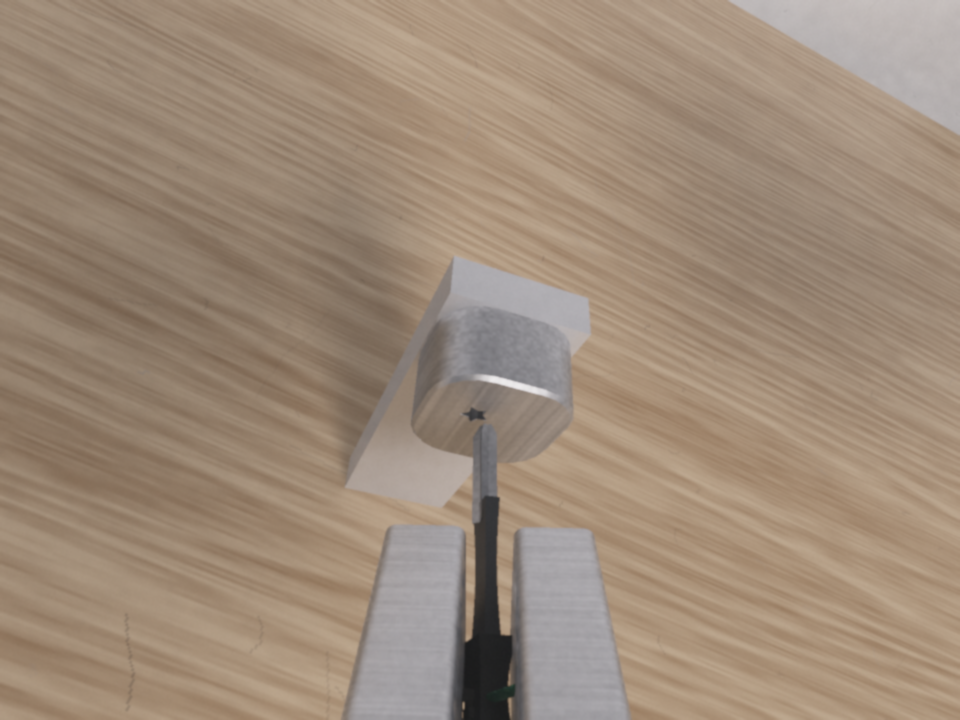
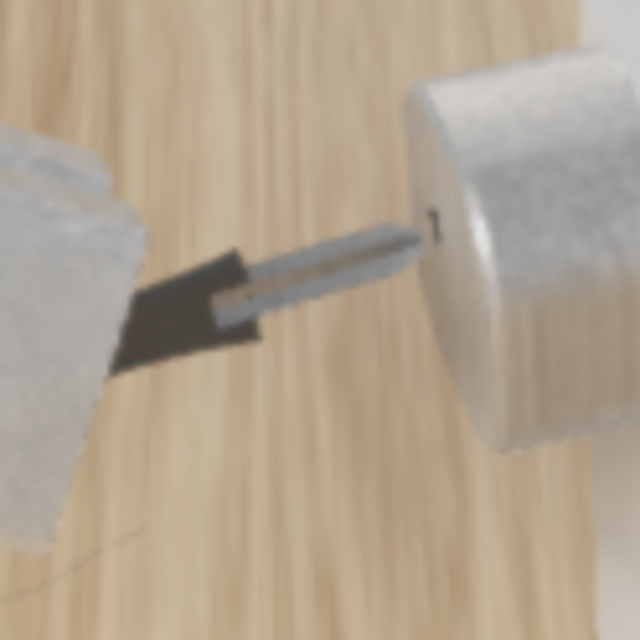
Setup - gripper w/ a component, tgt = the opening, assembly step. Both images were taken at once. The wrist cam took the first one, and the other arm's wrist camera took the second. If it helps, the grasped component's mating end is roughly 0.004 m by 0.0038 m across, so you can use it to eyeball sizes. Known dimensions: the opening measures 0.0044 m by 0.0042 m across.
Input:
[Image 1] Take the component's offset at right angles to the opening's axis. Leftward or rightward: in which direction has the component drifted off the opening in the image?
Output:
Rightward
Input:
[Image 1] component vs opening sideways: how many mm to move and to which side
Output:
1.9 mm, left
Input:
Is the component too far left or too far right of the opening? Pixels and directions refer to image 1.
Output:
right
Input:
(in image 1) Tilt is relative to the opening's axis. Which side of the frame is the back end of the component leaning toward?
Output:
Right
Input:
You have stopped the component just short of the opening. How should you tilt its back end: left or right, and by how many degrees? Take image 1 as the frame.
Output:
Left, 2.2°
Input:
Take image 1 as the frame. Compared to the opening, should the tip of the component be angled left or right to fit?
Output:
Right.
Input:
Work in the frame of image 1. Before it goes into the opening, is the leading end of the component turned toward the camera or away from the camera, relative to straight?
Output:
toward
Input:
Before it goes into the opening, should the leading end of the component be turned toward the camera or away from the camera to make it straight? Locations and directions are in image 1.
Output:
away
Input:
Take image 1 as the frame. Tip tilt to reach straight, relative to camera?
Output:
4.8° away from the camera.
